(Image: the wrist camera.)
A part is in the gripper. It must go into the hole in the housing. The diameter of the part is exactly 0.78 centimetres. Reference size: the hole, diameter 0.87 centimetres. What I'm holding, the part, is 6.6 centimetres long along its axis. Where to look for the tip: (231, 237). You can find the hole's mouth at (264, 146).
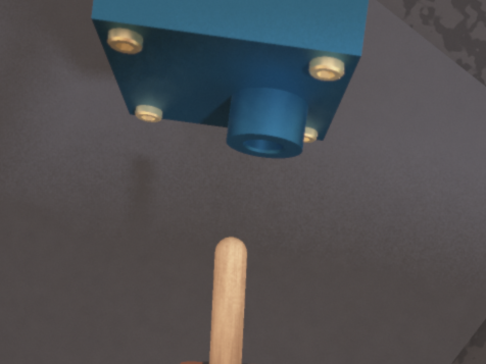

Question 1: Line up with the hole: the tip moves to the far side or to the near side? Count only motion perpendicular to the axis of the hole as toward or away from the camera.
Near side
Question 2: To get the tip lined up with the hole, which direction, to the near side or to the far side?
Near side
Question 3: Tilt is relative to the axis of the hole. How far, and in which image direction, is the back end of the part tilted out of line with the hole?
4° to the right
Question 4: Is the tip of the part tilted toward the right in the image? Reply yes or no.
no
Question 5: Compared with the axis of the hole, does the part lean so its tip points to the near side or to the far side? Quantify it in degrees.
Far side, 1°
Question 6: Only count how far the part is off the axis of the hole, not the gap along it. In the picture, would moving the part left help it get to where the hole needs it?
No
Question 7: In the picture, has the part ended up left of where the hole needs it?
Yes
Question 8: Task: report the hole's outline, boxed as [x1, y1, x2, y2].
[245, 140, 283, 152]
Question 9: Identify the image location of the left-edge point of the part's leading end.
(224, 237)
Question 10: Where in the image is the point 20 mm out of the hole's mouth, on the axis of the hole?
(252, 235)
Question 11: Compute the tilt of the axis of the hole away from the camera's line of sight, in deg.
74°
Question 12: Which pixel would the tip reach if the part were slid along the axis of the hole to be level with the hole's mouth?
(241, 159)
